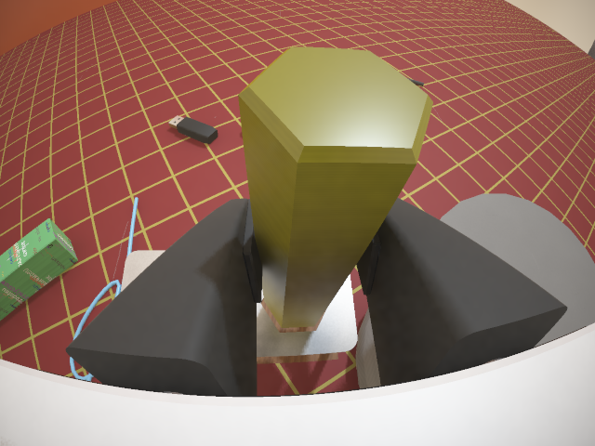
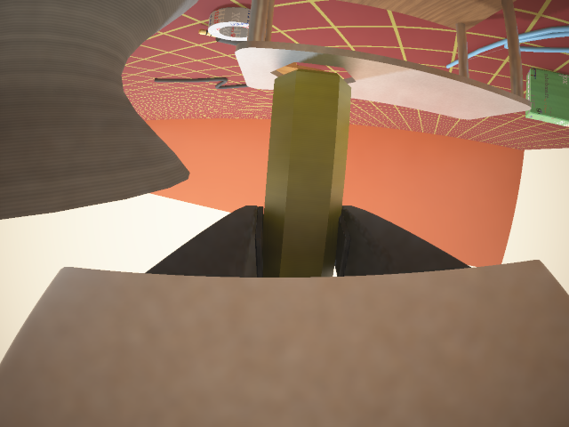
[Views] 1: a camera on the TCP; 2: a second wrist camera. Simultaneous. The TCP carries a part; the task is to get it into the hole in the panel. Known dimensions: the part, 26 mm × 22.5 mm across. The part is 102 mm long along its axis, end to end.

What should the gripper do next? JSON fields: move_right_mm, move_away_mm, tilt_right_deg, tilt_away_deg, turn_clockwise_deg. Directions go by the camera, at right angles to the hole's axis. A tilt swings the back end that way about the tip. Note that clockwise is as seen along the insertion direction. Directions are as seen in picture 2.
{"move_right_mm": 0.0, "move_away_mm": 0.0, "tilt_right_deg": 0, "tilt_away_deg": 0, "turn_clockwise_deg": 0}
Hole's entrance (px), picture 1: (296, 301)
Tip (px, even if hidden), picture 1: (296, 300)
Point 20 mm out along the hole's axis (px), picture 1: (299, 287)
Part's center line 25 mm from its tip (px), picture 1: (300, 282)
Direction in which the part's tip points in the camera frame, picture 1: [-0.03, 0.49, 0.87]
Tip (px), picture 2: (313, 79)
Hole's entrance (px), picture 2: (313, 76)
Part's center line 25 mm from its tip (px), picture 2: (308, 152)
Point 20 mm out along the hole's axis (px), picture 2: (309, 134)
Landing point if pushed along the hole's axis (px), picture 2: (313, 76)
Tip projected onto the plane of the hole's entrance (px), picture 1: (296, 301)
